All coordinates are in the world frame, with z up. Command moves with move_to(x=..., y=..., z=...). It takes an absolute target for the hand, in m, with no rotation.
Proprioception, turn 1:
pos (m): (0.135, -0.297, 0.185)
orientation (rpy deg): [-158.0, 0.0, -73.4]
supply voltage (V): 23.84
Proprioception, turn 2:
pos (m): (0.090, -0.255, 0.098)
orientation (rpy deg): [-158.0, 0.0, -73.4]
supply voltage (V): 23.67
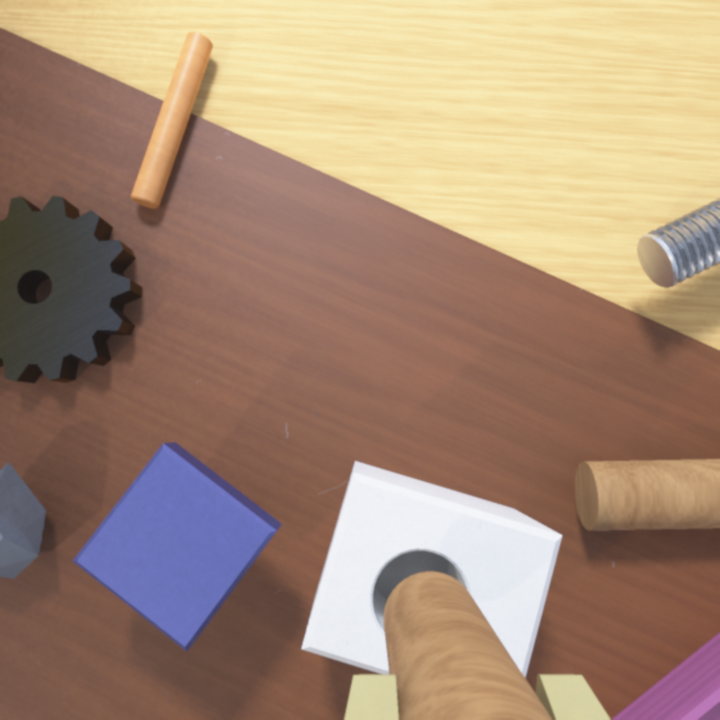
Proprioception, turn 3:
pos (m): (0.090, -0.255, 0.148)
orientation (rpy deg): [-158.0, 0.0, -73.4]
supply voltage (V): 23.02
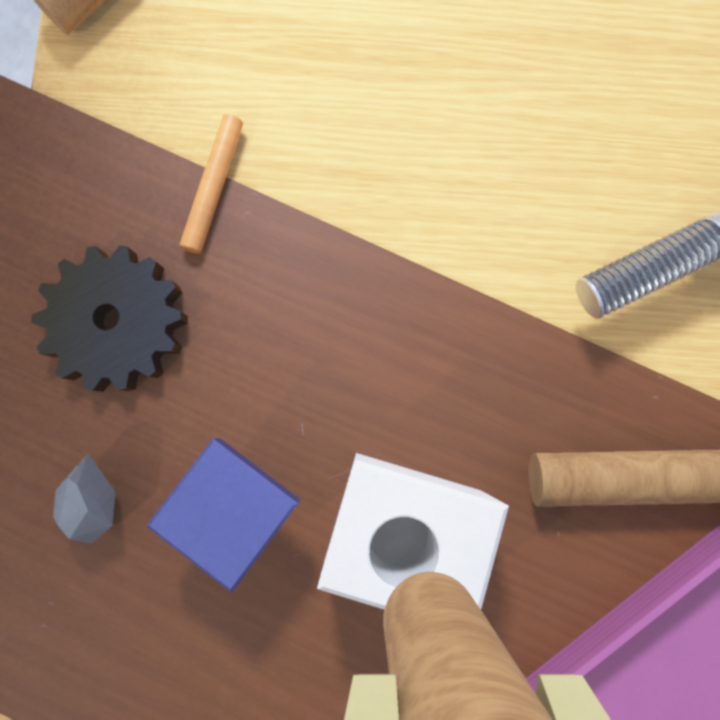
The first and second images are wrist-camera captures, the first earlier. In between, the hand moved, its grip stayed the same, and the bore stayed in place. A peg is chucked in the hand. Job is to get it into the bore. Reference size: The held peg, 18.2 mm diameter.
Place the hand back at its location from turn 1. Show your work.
Now at (0.090, -0.255, 0.148)
Move by (0.045, -0.042, 0.037)
x: 0.090 + 0.045 = 0.135
y: -0.255 - 0.042 = -0.297
z: 0.148 + 0.037 = 0.185
So: move_to(x=0.135, y=-0.297, z=0.185)
